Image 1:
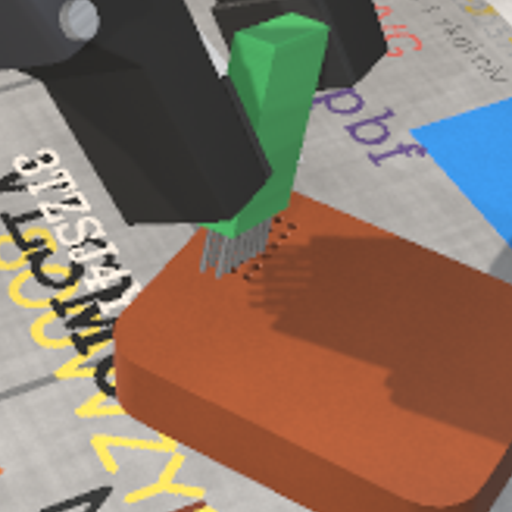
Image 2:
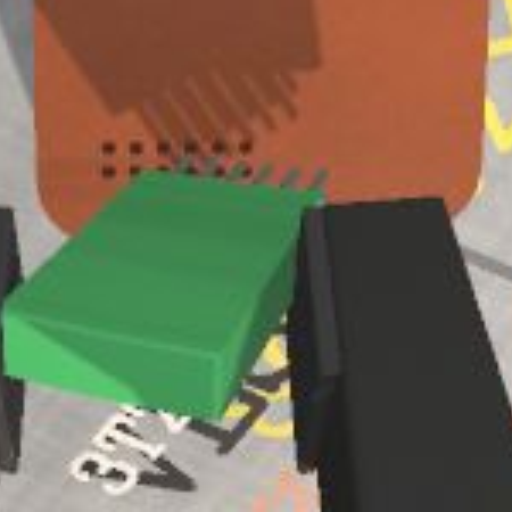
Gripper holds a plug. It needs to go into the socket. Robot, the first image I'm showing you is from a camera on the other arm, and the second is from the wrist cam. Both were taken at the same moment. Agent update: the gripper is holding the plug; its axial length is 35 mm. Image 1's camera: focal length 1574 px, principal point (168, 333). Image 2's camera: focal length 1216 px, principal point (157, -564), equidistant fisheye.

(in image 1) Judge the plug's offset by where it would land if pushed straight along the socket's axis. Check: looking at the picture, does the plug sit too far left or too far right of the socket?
Too far left

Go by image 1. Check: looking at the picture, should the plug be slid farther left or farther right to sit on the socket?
Farther right

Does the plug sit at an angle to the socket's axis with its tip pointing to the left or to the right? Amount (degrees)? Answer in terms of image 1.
9 degrees left

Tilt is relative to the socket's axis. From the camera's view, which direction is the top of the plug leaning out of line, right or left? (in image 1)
Right

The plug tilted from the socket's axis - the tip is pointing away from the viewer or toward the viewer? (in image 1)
Toward

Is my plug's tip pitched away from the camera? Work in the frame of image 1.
No.

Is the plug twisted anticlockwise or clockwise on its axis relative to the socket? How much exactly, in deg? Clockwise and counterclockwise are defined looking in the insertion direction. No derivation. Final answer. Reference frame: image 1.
0 degrees

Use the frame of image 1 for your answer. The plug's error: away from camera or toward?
Toward the camera.
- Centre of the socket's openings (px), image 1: (263, 247)
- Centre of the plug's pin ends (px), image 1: (232, 260)
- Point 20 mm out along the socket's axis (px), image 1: (269, 141)
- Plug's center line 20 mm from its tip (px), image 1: (261, 130)
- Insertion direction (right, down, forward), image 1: [0.00, 0.68, 0.73]
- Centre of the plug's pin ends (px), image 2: (255, 178)
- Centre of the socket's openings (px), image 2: (176, 160)
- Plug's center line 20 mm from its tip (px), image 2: (178, 276)
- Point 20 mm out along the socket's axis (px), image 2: (180, 254)
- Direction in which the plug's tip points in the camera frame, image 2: [0.36, 0.15, 0.92]
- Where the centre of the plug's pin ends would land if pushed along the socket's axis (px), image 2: (253, 167)
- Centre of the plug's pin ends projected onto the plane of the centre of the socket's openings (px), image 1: (232, 273)

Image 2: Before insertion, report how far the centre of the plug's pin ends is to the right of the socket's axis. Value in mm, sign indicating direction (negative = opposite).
+7

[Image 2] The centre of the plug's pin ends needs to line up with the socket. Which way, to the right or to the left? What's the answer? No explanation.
Left
